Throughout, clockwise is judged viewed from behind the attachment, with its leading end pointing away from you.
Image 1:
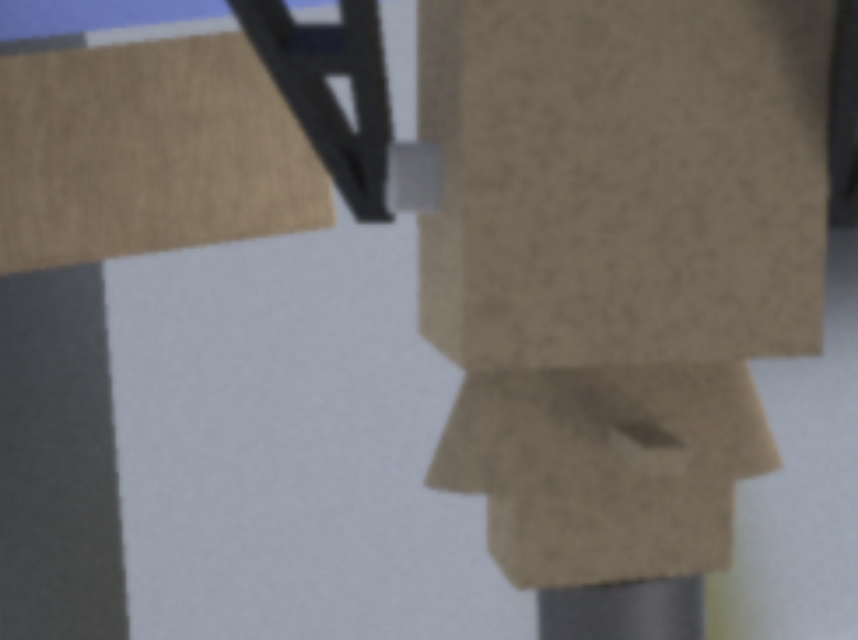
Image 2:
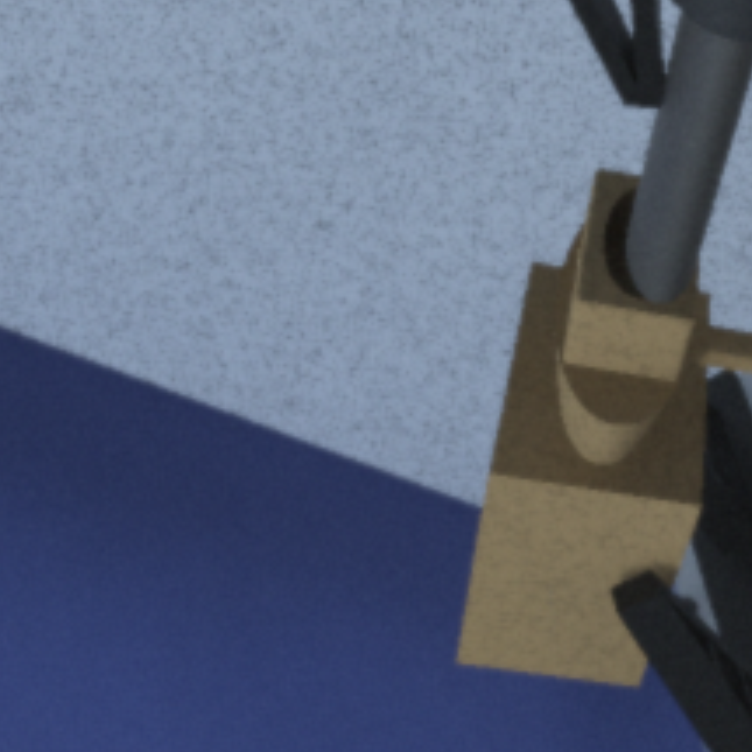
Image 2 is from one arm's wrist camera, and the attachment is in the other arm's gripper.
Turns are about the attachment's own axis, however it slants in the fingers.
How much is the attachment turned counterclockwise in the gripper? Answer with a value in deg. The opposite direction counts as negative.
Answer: 18
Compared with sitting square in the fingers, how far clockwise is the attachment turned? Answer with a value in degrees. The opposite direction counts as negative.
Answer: -18
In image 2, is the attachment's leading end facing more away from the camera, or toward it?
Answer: Toward
